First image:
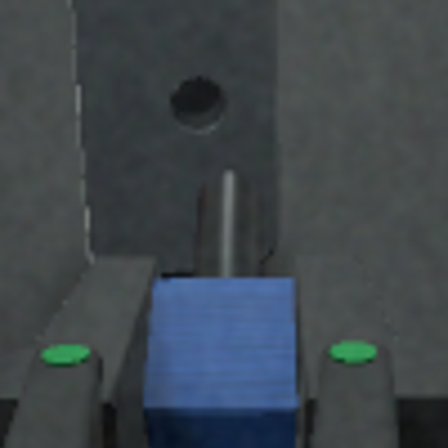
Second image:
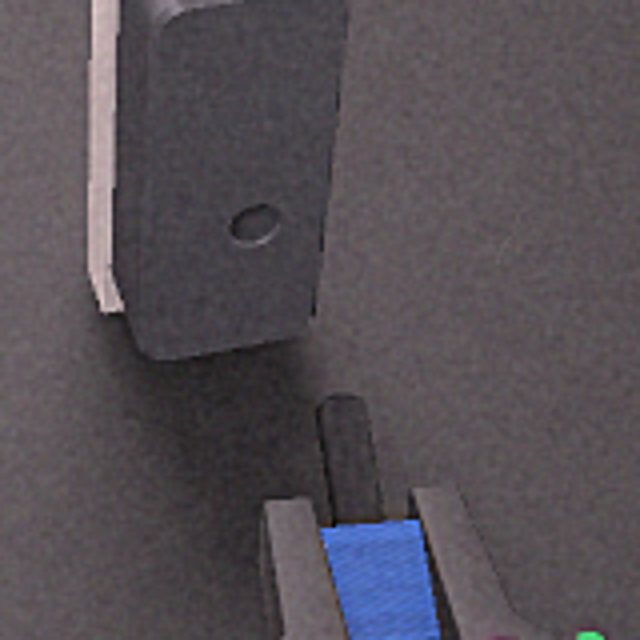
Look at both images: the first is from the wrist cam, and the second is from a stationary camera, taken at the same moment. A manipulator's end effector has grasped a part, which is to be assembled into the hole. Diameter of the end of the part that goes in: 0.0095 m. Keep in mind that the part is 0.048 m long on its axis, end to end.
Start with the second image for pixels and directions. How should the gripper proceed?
Swing the part's tail end 14° right and 16° towards the camera, pivoting on its tip. Shift the part 1.1 mm left. Then push it straight in.
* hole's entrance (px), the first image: (198, 105)
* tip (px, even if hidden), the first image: (230, 191)
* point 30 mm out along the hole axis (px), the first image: (213, 156)
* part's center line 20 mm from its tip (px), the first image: (227, 287)
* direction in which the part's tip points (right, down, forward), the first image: [-0.02, -0.69, 0.72]
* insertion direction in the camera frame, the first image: [-0.17, -0.41, 0.90]
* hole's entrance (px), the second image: (255, 225)
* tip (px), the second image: (339, 400)
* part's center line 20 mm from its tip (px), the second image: (356, 504)
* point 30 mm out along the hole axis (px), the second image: (302, 333)
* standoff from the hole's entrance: 48.3 mm
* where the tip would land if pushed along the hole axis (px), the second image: (259, 222)
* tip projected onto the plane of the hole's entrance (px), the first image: (203, 101)
